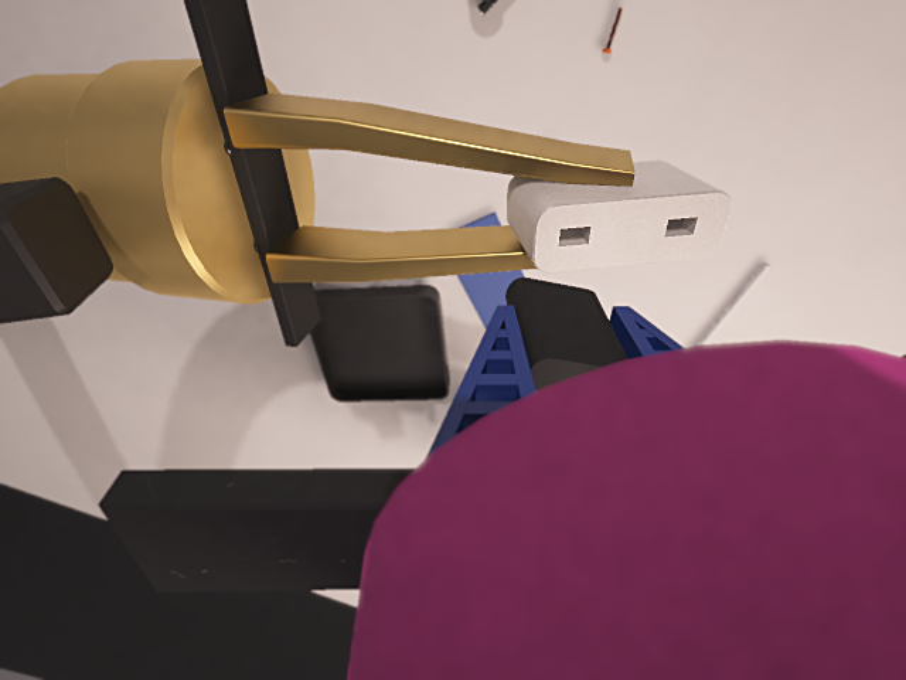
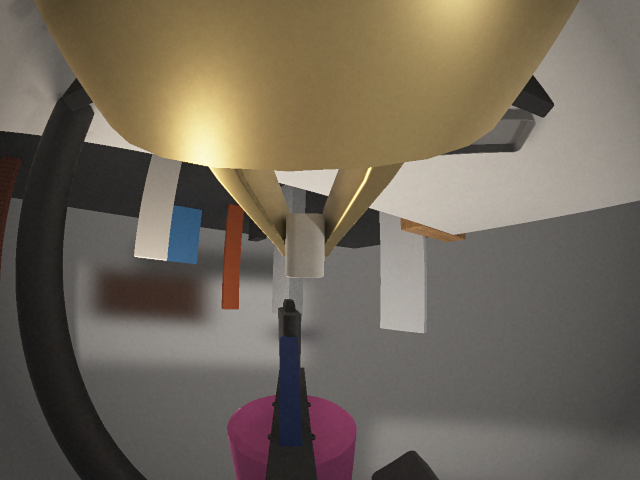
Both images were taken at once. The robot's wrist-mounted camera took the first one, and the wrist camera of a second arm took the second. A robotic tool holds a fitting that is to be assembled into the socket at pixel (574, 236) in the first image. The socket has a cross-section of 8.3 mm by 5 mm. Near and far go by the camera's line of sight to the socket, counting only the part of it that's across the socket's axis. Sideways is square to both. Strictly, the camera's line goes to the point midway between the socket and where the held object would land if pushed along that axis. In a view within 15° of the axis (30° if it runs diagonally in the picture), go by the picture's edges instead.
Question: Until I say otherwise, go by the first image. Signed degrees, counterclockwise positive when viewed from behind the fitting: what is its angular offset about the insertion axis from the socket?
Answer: -14

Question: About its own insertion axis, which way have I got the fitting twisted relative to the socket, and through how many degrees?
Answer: Clockwise, through 14 degrees.

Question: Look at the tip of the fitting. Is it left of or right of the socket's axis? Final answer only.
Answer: Left

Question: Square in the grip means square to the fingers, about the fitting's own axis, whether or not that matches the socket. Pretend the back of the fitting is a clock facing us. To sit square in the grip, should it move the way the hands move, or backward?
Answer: It should move backward, 11°.

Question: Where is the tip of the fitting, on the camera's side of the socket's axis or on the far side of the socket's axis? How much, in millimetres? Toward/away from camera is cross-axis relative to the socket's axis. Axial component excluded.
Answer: 0 mm

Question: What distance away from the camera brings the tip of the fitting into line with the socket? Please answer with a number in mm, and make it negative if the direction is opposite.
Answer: 0

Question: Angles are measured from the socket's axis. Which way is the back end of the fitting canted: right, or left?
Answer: It's canted left.

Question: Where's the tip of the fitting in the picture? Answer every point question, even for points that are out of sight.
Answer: (547, 287)

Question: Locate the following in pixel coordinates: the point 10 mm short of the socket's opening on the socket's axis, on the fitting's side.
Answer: (588, 252)

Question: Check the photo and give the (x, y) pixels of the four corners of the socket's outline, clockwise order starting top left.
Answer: (560, 229), (591, 226), (588, 244), (558, 246)

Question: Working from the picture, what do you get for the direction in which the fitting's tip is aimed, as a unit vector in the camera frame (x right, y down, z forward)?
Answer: [-0.02, -0.58, 0.81]

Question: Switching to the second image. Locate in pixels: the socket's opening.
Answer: (306, 274)

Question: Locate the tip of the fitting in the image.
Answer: (289, 299)

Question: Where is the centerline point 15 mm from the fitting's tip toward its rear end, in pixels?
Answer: (289, 328)

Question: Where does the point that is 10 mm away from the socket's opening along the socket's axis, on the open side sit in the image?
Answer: (305, 293)

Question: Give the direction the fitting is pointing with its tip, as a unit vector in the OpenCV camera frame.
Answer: [0.01, -0.99, 0.11]

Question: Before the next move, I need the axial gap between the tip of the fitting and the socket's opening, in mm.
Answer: 11 mm

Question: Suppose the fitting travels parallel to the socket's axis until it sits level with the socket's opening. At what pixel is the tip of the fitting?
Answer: (289, 277)

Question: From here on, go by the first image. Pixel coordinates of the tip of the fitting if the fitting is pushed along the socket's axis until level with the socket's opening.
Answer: (535, 268)

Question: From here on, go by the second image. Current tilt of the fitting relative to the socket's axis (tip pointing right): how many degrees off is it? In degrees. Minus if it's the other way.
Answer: 0
